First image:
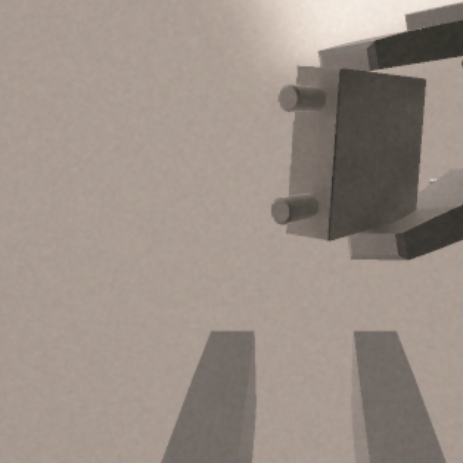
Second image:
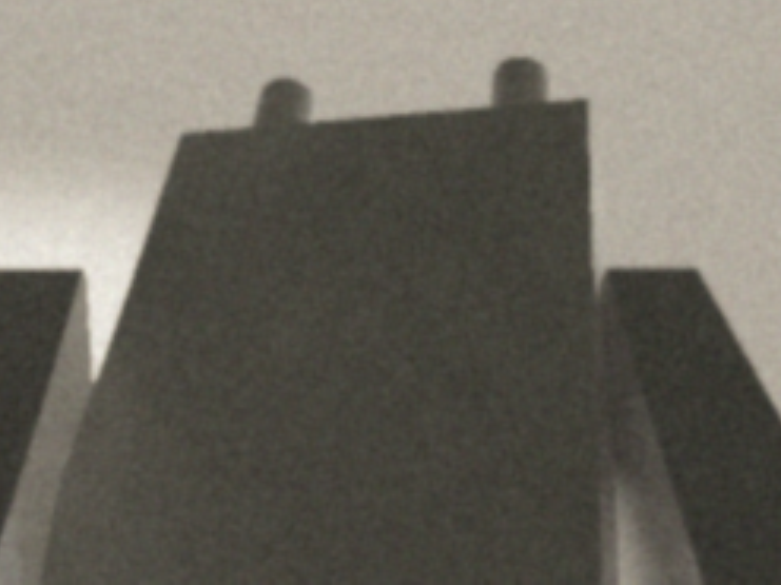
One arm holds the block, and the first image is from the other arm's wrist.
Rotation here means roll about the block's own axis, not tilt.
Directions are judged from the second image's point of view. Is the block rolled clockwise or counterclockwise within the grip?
counterclockwise
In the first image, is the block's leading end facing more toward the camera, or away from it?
toward
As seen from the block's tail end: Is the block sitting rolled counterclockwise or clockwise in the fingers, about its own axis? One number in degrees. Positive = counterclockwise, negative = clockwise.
11
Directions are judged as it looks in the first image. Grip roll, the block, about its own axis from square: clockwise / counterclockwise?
clockwise
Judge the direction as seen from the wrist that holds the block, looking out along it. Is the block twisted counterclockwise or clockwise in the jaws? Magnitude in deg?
counterclockwise, 11°
